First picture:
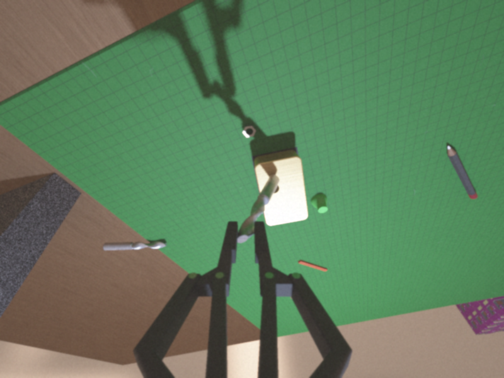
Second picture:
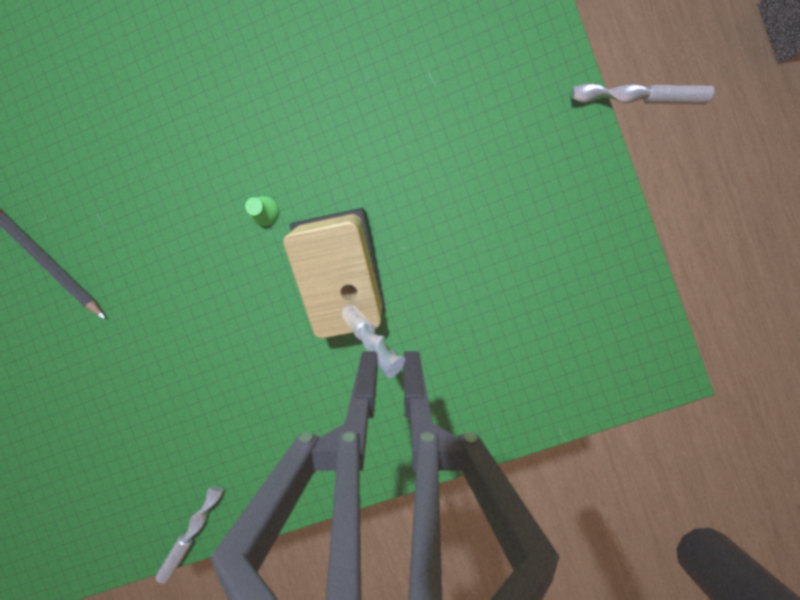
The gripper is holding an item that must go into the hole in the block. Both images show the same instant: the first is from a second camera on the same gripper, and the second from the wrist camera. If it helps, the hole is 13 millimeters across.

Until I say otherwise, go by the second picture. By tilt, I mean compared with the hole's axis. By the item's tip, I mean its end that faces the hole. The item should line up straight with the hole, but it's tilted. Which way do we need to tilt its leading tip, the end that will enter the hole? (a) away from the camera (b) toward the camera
b

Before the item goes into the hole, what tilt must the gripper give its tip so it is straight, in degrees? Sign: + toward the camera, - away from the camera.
+15°

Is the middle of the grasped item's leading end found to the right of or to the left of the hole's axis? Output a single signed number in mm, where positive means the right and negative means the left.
5.0

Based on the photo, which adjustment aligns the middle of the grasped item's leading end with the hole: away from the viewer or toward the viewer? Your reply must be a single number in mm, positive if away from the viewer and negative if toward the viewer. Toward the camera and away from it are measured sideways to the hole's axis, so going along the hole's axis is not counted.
-13.1

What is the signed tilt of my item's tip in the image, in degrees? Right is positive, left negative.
-16°

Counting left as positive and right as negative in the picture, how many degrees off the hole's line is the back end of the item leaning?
-16°

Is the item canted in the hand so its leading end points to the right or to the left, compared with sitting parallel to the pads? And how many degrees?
Left, 20 degrees

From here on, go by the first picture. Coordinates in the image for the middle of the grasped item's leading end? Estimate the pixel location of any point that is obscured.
(274, 179)

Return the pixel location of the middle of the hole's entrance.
(274, 188)

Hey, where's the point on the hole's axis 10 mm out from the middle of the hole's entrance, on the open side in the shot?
(274, 192)

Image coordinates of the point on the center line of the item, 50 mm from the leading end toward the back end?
(261, 203)

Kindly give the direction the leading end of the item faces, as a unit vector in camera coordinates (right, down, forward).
[0.34, -0.51, 0.79]

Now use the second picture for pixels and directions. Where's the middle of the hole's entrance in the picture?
(348, 292)

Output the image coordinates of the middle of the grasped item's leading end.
(349, 313)

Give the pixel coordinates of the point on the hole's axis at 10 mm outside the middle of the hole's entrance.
(347, 297)

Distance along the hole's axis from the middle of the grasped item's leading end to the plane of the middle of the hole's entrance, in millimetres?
5.8 mm

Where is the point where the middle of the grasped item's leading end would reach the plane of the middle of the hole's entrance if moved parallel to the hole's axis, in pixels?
(350, 309)

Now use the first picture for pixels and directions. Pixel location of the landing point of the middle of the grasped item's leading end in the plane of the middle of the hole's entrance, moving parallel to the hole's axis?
(273, 177)

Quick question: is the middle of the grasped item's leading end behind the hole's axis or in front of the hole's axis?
In front

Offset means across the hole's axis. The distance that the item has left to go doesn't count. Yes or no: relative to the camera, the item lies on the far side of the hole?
No
